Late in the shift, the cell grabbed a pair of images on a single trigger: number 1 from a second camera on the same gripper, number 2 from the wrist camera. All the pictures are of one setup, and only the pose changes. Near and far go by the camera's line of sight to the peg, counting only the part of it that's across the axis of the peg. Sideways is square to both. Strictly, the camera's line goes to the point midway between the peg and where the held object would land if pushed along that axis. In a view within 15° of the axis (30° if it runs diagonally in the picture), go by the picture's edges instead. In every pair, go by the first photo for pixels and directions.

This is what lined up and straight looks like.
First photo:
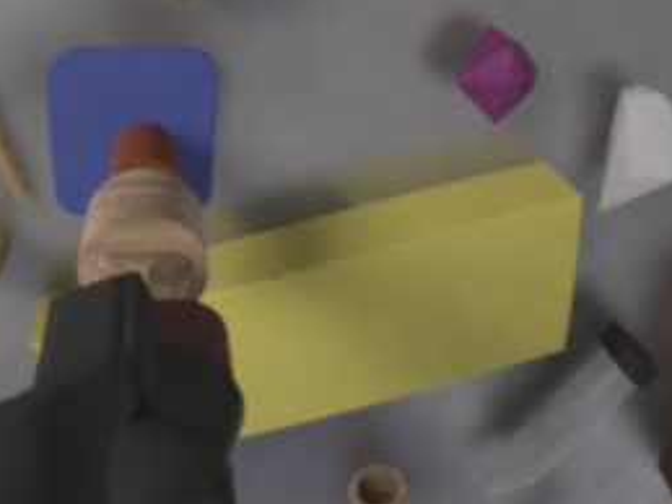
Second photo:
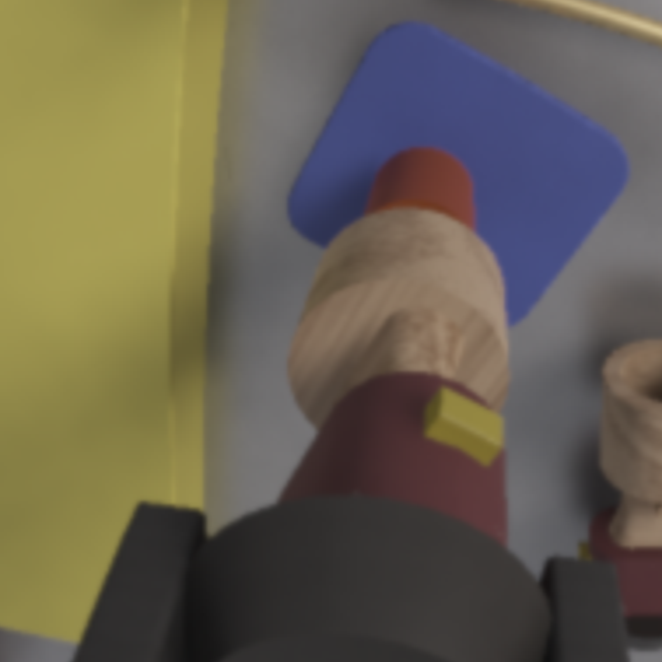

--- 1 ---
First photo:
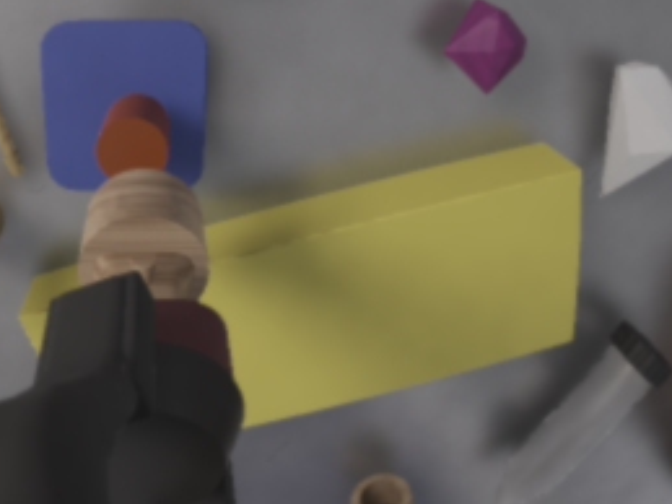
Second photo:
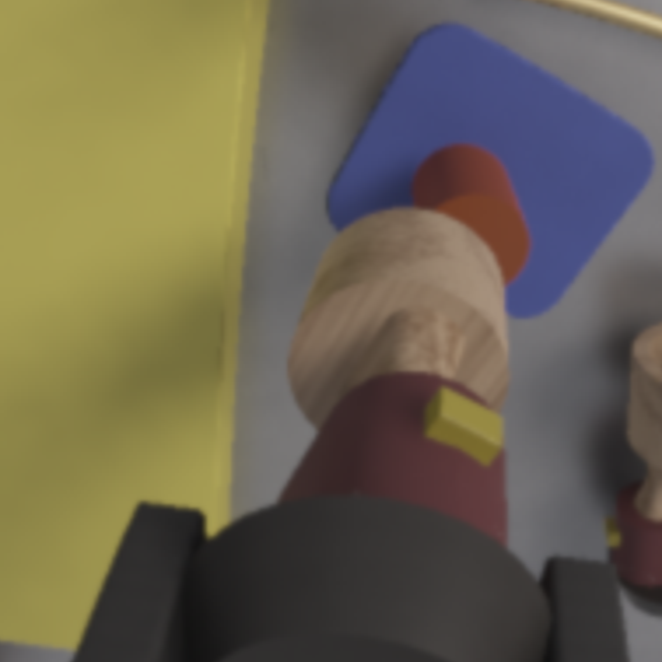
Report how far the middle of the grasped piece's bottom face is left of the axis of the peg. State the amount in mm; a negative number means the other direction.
-6
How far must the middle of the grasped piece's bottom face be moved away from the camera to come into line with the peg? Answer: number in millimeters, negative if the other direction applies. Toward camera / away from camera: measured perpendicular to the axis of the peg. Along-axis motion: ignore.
-10
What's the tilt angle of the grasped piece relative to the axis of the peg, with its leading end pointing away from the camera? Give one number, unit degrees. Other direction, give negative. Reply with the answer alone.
-4
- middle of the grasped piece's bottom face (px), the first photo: [144, 220]
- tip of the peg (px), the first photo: [131, 152]
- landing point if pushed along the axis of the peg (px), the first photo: [148, 189]
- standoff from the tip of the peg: 20 mm

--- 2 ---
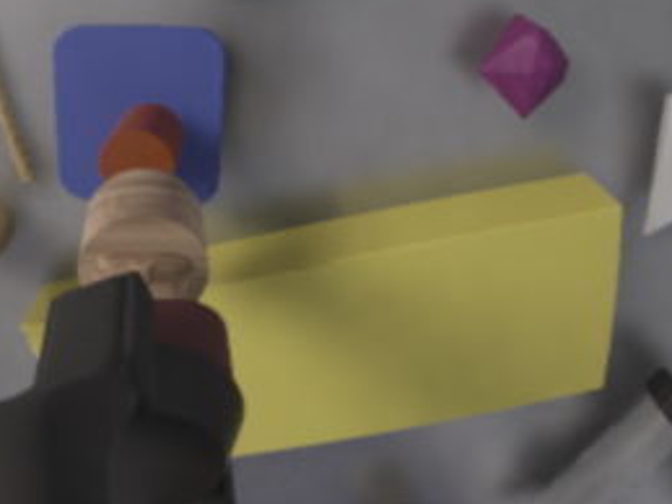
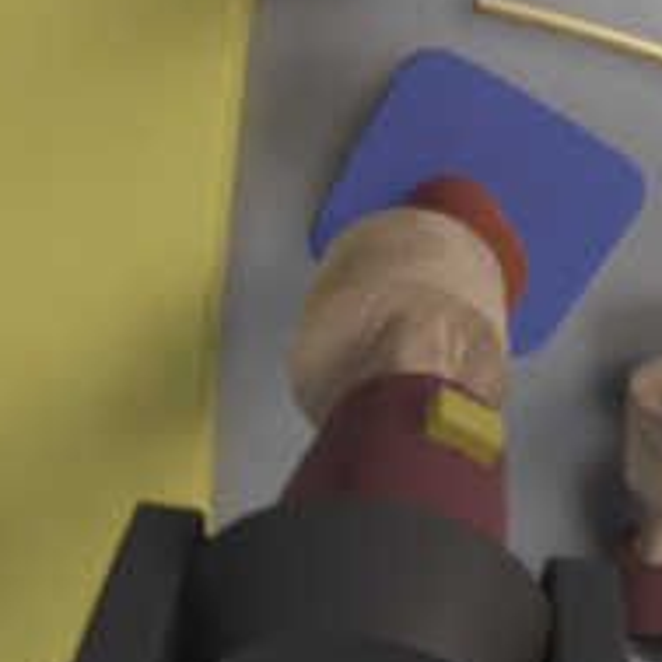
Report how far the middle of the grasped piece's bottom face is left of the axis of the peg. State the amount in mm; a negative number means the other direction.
-8
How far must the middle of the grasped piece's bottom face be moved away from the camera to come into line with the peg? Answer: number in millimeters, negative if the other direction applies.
-8
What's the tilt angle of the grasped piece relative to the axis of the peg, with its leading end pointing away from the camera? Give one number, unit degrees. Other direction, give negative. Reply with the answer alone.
-2
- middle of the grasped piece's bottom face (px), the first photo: [144, 220]
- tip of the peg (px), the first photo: [135, 166]
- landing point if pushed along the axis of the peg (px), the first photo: [151, 202]
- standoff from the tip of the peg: 11 mm

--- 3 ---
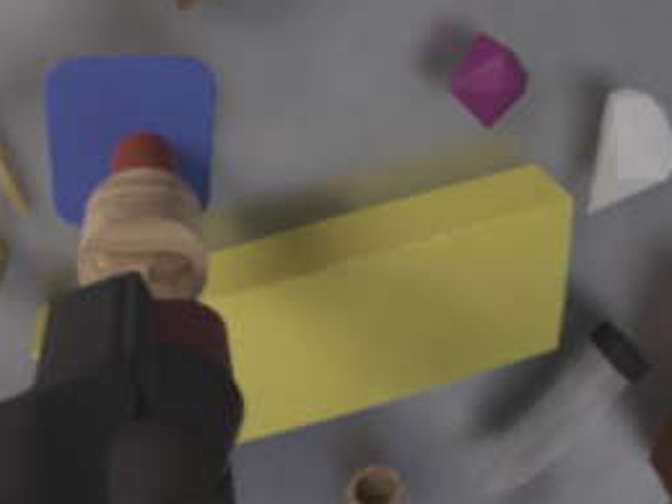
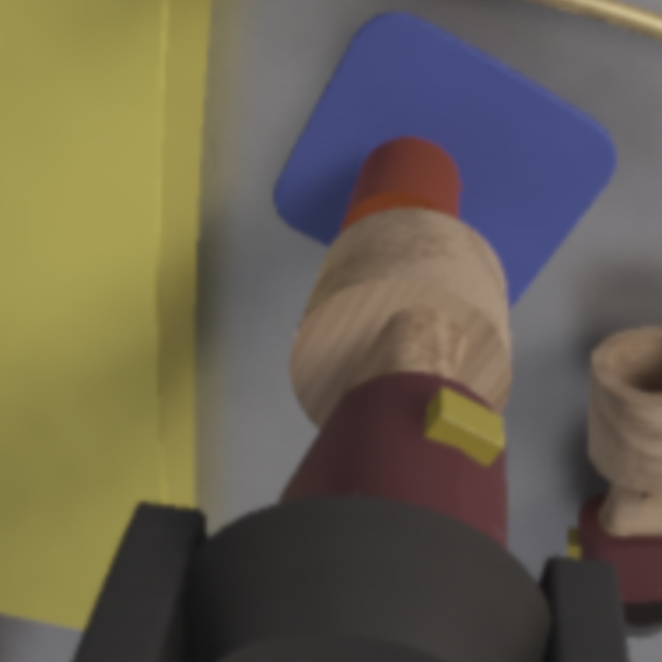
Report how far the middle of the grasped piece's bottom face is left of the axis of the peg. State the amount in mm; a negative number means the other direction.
1
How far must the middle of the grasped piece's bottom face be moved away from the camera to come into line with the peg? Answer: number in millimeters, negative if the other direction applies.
3
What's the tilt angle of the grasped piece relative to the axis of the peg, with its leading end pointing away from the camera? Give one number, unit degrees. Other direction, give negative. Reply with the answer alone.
-1
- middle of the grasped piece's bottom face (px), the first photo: [143, 219]
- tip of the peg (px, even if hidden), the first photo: [146, 202]
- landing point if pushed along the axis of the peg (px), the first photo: [142, 192]
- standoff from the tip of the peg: 15 mm

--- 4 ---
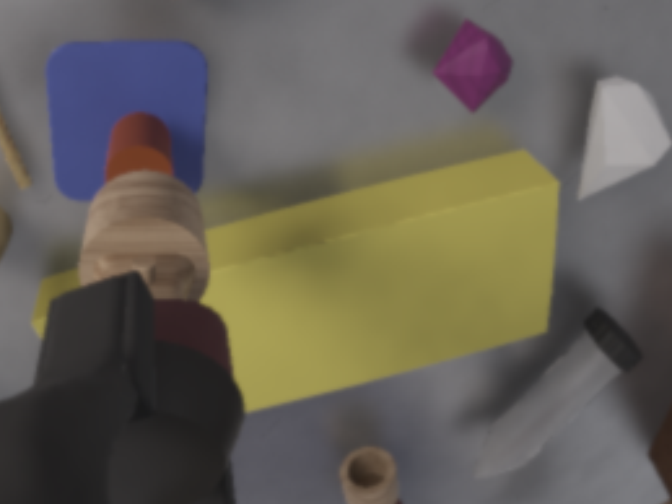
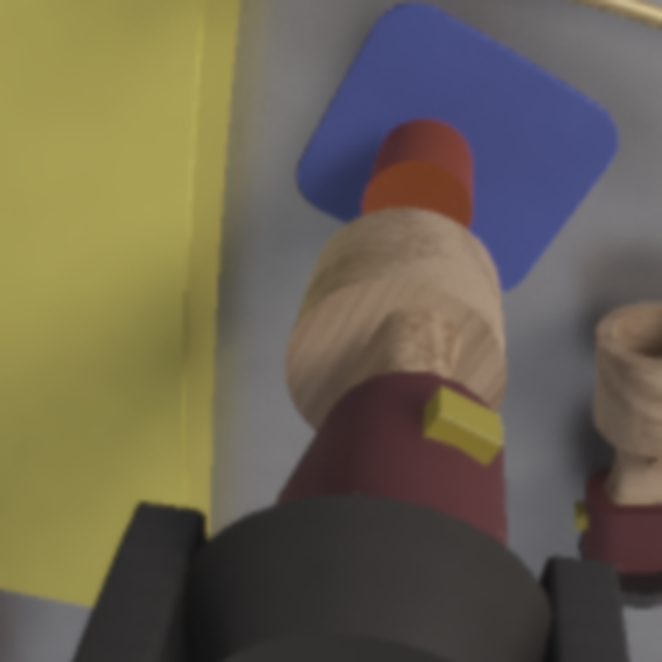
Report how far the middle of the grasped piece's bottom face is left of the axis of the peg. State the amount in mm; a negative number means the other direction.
-2
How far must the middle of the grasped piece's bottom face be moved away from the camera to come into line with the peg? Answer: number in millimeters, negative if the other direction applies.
1
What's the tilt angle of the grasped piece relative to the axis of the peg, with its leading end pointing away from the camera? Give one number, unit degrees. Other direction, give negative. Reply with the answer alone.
1
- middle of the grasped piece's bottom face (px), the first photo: [145, 222]
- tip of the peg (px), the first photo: [138, 177]
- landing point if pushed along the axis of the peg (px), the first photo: [146, 174]
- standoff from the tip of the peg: 28 mm

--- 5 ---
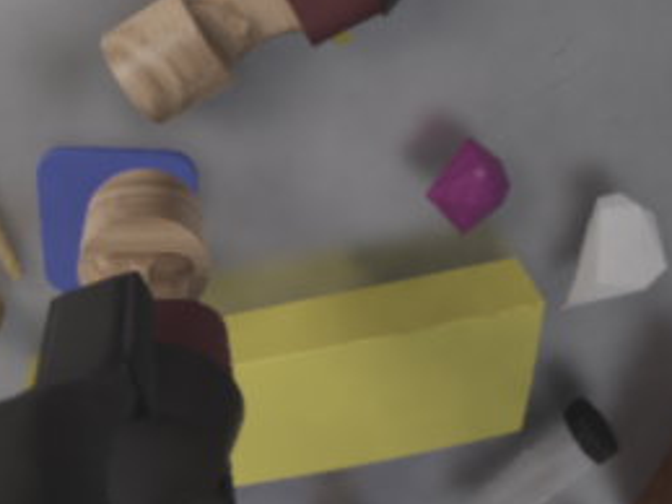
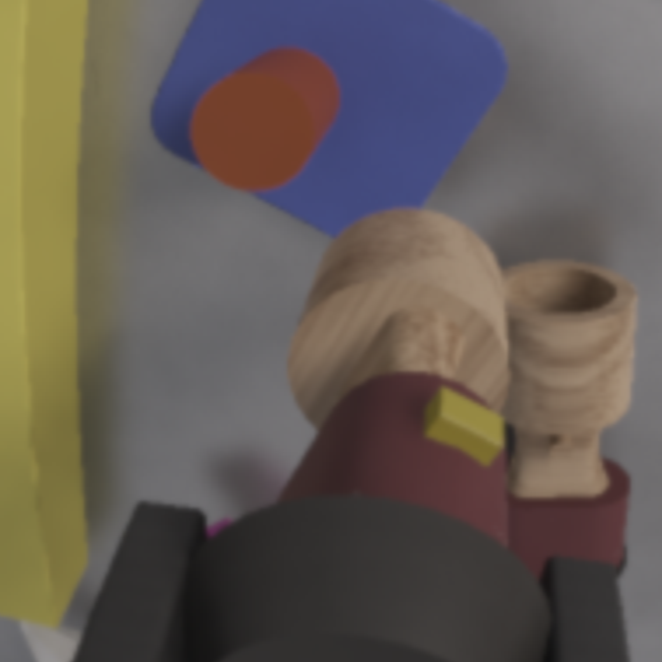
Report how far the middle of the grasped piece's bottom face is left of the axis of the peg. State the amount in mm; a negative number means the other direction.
-4
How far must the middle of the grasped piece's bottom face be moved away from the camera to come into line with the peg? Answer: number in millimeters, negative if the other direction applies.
34
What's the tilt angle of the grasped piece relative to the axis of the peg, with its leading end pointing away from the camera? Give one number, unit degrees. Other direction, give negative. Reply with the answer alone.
2
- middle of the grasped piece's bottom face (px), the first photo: [144, 220]
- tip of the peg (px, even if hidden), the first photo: [121, 296]
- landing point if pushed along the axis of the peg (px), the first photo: [146, 198]
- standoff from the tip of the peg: 11 mm
